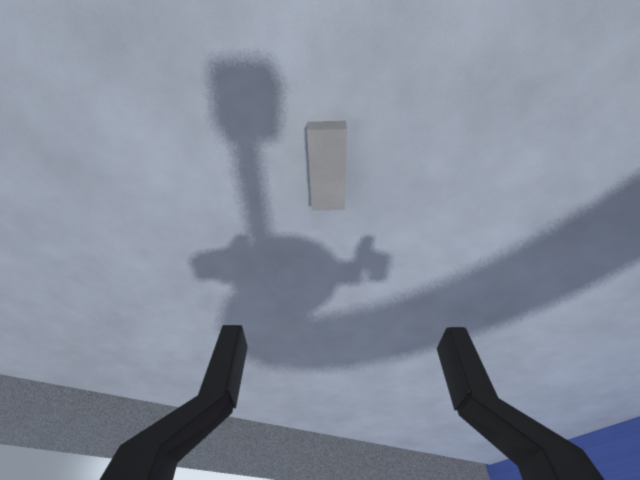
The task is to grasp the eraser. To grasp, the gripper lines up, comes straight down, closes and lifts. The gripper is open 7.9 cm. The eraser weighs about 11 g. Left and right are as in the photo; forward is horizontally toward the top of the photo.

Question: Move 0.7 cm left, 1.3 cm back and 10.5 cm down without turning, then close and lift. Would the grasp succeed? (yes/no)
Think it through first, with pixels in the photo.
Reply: Open fingertips: (265, 207) and (383, 208)
Their height above the table: 0.4 cm
Way in: clear.
The fingers overlap it by 0.7 cm from their tips.
Width at the pads: 2.0 cm
Once gripped, the pads press on it head-on.
Weight: about 11 g
Center of mass: (327, 168), 2.6 cm horizontally from the middle of where it's gripped
The pads can hold that.
Answer: yes

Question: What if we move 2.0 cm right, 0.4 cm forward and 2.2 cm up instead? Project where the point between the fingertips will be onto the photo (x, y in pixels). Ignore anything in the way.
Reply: (405, 387)

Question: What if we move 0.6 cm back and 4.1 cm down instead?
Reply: (338, 272)

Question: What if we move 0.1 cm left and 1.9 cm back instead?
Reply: (339, 361)

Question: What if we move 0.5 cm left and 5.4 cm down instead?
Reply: (329, 245)

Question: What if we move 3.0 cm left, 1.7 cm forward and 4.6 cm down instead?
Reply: (277, 231)

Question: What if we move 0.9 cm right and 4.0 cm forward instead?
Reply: (375, 269)
